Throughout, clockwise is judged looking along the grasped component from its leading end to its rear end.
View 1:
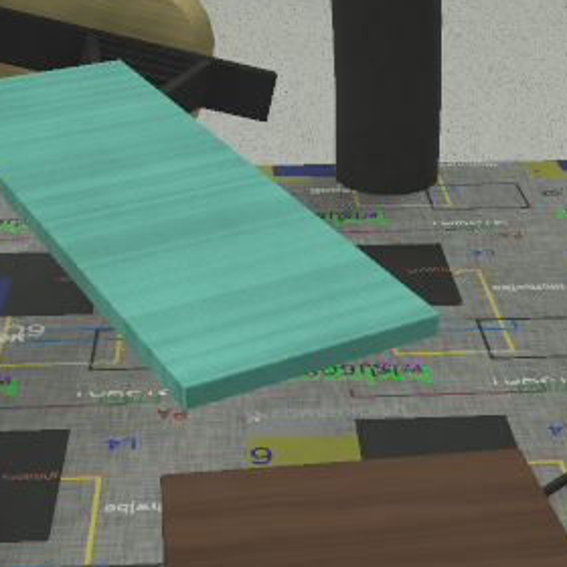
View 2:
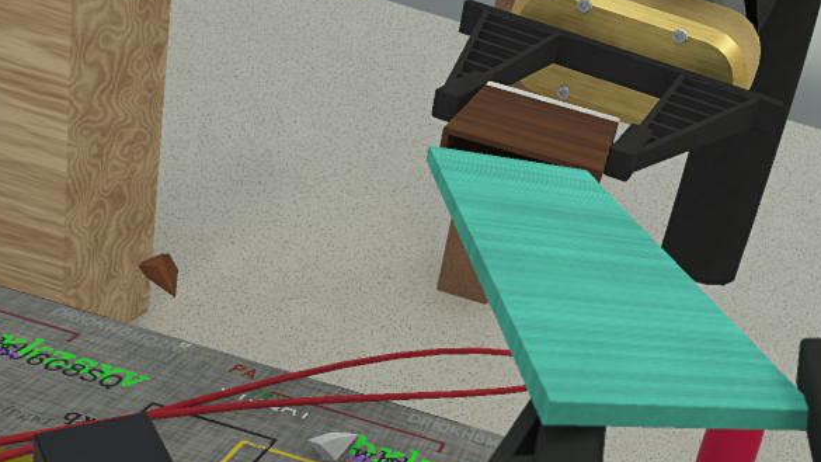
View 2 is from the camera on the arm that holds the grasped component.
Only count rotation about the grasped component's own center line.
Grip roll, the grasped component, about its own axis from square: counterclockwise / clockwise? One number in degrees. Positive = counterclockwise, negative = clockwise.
16
